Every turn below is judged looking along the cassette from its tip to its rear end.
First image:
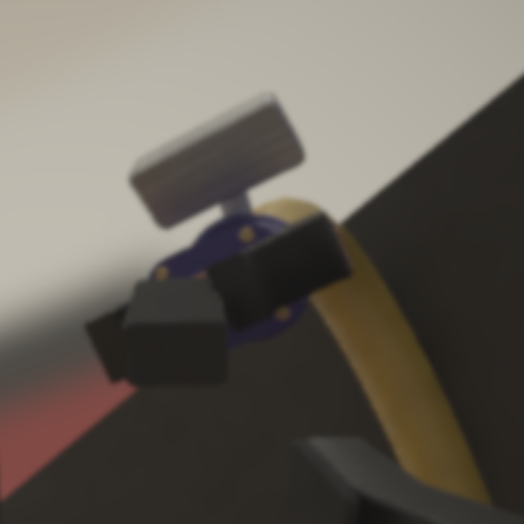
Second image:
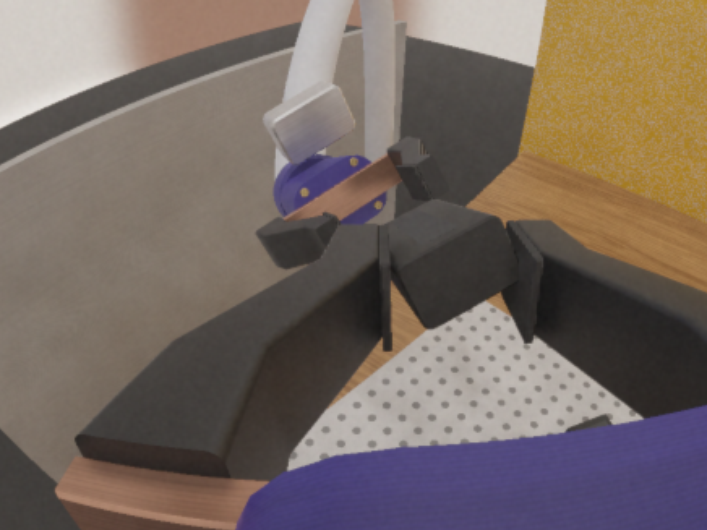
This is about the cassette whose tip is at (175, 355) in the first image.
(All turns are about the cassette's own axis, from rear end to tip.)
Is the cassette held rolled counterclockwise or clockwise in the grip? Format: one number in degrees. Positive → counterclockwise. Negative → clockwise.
-25
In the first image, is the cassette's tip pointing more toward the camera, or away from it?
toward
